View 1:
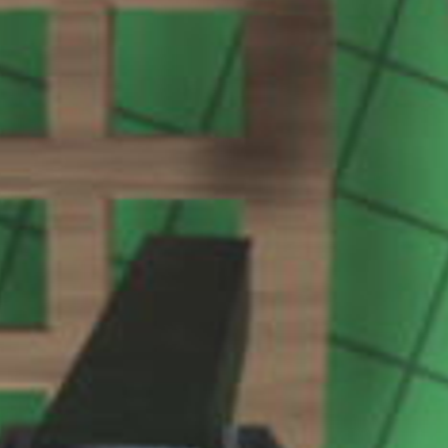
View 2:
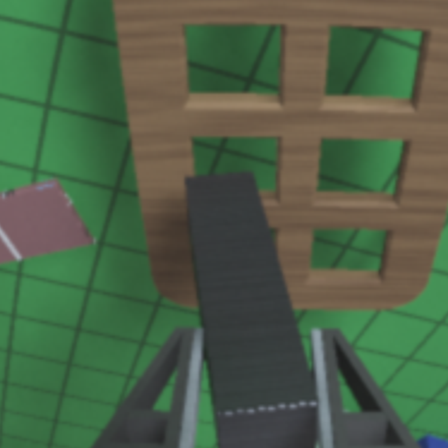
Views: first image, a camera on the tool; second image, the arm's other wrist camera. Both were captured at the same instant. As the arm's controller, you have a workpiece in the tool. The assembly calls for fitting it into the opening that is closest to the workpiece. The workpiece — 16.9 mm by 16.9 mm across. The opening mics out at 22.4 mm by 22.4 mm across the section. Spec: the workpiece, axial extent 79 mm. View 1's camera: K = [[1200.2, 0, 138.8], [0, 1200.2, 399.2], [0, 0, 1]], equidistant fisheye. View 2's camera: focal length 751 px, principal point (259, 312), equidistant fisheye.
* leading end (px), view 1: (198, 285)
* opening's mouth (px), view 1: (176, 263)
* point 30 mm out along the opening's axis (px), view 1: (182, 276)
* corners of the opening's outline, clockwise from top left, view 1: (111, 197), (241, 199), (239, 328), (110, 326)
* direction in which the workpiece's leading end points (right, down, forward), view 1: [0.15, -0.39, 0.91]
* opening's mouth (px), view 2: (234, 172)
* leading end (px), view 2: (220, 202)
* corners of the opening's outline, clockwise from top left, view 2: (190, 139), (277, 140), (275, 202), (194, 202)
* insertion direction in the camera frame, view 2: [0.01, -0.79, 0.61]
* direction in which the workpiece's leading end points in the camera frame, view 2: [-0.15, -0.63, 0.76]
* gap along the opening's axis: 14.7 mm
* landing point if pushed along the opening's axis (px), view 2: (222, 164)
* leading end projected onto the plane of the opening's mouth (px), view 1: (194, 278)

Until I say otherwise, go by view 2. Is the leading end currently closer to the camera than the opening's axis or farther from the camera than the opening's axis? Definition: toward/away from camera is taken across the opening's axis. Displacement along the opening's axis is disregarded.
closer

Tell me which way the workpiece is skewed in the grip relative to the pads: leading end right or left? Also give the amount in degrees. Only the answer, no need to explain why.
9° left

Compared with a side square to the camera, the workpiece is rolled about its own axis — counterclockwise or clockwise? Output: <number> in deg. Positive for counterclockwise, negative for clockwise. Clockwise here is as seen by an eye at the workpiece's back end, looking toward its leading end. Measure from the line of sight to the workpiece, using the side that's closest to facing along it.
-8

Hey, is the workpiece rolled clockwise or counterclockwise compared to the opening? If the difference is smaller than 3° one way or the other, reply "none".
none

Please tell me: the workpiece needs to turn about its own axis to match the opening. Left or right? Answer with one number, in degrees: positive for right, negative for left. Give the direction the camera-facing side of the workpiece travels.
0

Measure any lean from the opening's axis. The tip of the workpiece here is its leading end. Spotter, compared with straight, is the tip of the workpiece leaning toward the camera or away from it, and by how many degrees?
Away from the camera, 13°

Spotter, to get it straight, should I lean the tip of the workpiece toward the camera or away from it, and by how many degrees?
Toward the camera, 13°
